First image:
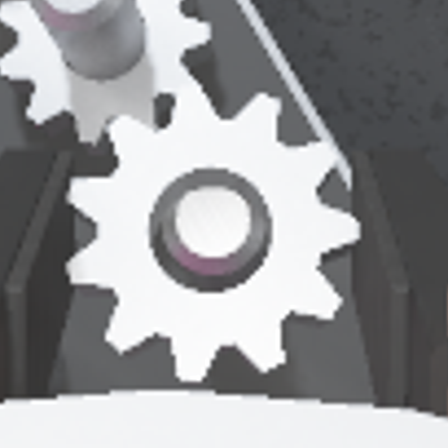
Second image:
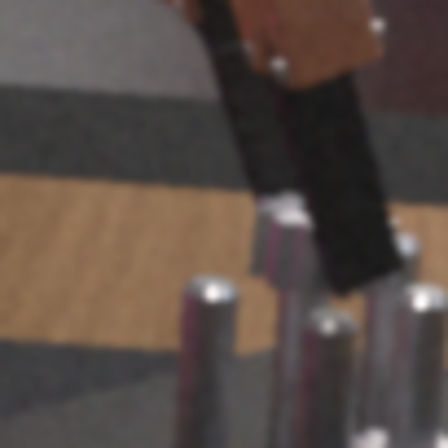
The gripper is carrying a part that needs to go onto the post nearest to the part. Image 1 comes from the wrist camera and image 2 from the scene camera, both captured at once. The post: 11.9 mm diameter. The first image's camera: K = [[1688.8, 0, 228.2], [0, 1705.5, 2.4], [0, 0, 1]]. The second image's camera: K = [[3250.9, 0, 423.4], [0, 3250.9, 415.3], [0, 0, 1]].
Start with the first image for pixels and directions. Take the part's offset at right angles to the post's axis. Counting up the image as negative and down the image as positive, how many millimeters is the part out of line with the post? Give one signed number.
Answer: +3.4 mm
